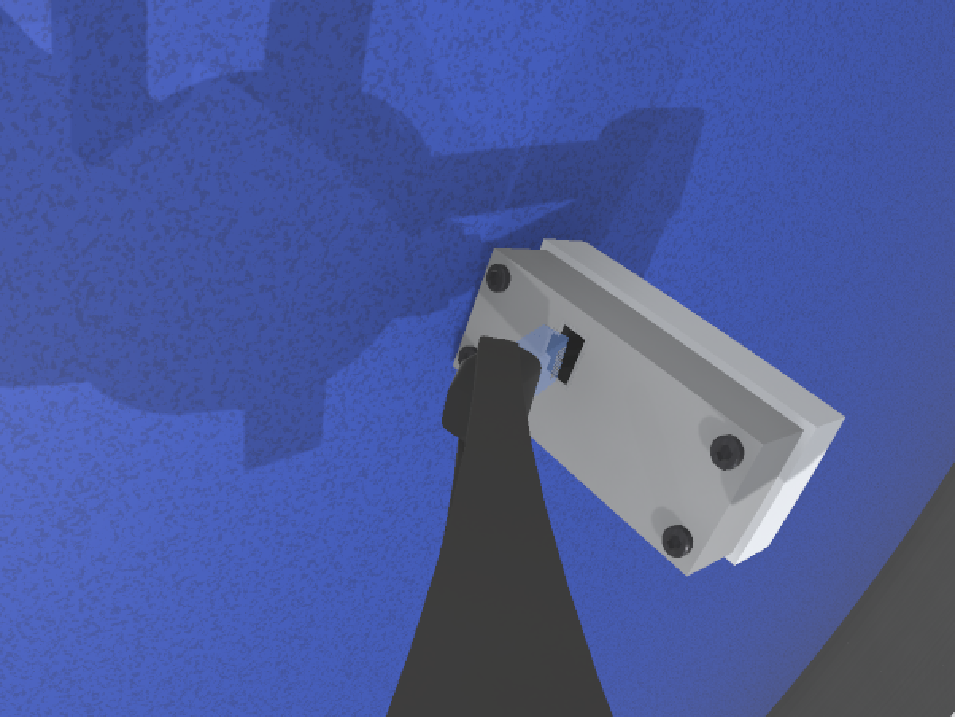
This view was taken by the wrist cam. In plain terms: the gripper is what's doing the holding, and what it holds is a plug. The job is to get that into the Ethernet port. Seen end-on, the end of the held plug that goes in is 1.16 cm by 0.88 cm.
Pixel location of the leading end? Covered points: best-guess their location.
(550, 352)
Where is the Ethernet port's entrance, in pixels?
(565, 355)
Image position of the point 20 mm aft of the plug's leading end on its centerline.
(499, 387)
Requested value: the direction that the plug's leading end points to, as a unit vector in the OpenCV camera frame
[0.56, -0.36, 0.75]
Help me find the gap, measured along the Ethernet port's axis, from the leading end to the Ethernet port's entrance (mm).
4.2
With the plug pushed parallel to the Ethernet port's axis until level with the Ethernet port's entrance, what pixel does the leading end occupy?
(563, 351)
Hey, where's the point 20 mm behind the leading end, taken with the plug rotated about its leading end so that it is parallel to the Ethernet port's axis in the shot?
(483, 358)
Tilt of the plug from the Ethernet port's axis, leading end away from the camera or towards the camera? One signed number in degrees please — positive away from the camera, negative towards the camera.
8
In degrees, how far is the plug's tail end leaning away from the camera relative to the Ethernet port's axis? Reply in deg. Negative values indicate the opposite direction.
-8
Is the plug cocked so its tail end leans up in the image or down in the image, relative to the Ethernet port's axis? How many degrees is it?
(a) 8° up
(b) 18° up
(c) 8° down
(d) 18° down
d
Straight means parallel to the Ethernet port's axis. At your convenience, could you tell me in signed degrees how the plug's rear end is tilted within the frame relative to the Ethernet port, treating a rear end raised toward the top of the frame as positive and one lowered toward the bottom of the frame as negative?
-18°
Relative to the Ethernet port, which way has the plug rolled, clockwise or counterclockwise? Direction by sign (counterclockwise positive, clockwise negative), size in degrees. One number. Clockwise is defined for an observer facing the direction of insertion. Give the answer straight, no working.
0
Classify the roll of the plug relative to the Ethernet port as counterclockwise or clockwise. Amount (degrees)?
0°
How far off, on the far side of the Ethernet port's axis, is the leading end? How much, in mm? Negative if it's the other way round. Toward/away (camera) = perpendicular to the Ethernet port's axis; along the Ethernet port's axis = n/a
0.6
